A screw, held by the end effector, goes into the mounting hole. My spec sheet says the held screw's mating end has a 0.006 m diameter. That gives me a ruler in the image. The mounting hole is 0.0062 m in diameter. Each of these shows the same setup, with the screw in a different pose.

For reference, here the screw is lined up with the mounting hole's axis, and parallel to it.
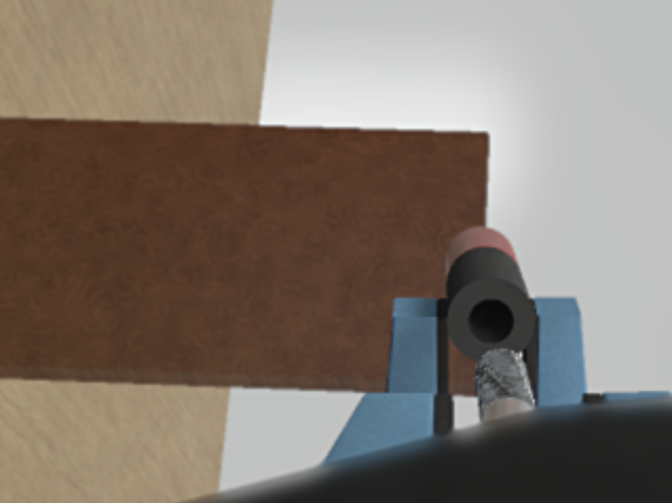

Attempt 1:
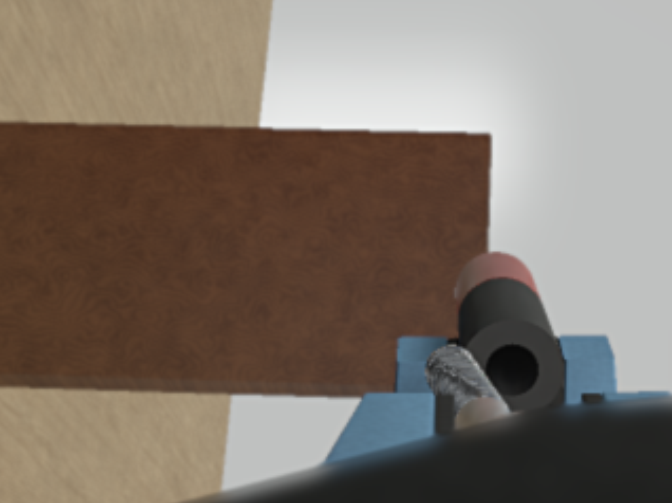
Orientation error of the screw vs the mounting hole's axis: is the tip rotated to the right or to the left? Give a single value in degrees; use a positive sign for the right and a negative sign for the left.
-8.7

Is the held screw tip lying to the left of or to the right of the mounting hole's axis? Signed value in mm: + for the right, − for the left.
-7

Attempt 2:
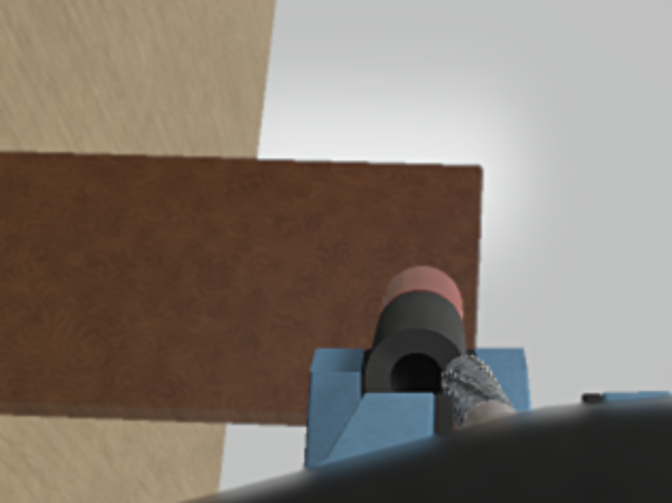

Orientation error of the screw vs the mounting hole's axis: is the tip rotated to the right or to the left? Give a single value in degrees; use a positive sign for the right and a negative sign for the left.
-5.8

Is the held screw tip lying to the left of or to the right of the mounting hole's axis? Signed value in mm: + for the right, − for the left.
6

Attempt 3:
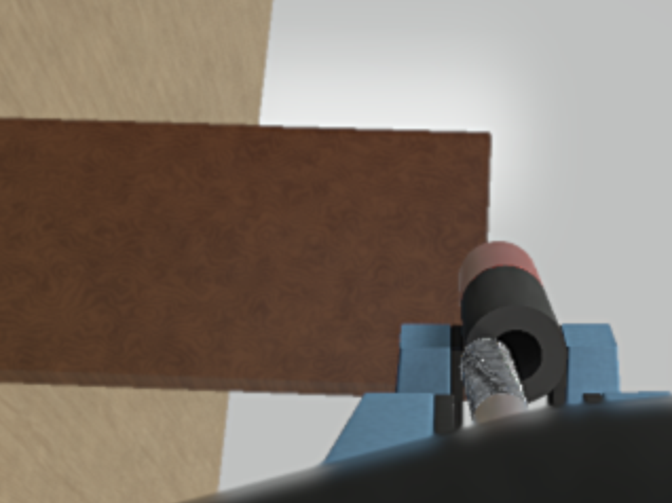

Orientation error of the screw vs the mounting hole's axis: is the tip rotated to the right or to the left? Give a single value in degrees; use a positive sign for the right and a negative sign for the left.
-2.6

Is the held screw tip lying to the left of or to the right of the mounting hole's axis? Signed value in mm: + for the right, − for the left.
-4

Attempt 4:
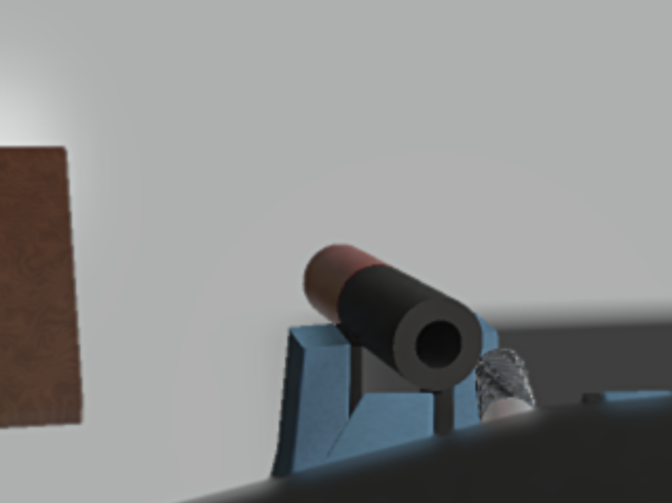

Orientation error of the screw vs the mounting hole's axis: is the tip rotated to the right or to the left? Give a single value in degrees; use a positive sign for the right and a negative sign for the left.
19.5

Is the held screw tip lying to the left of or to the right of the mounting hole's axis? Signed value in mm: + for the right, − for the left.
2

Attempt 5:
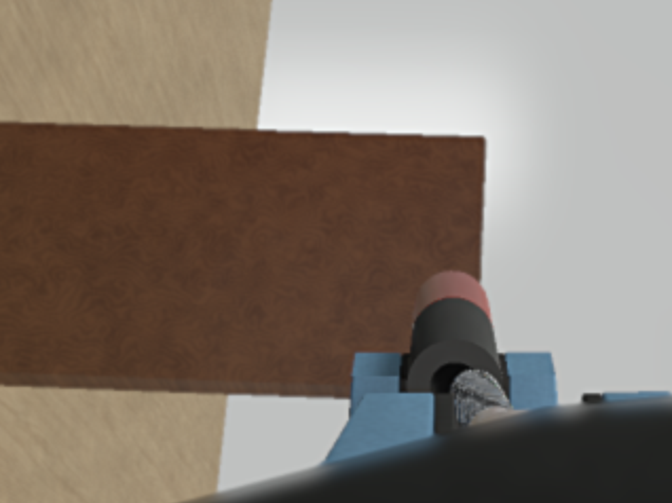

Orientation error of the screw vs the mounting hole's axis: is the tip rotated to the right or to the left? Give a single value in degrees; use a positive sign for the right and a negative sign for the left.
-4.5

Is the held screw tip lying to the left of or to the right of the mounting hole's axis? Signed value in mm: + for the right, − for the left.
2

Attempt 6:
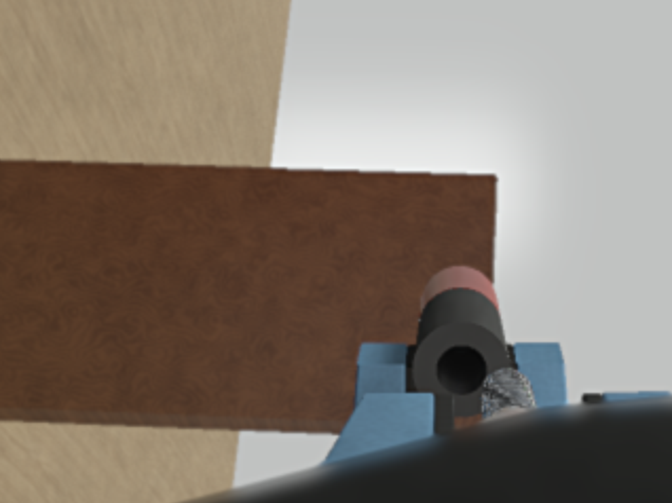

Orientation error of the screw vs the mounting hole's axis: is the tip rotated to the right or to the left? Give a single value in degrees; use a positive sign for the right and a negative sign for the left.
0.6

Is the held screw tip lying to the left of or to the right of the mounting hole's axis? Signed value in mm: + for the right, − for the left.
5

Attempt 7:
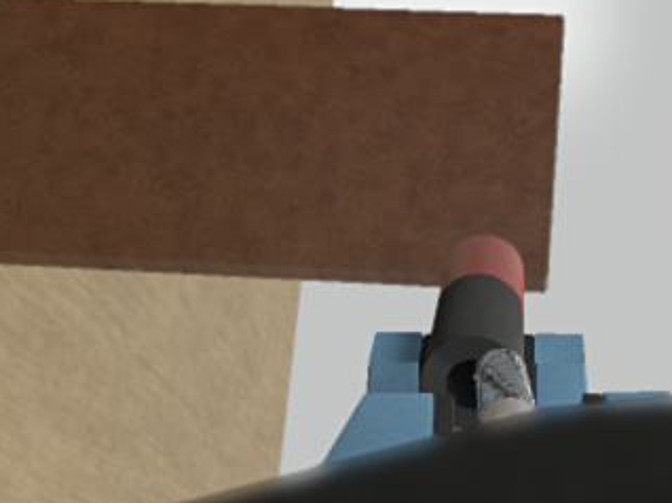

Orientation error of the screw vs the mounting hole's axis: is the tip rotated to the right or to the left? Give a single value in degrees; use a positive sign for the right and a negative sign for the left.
-3.1

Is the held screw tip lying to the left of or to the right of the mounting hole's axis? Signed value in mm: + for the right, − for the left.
3
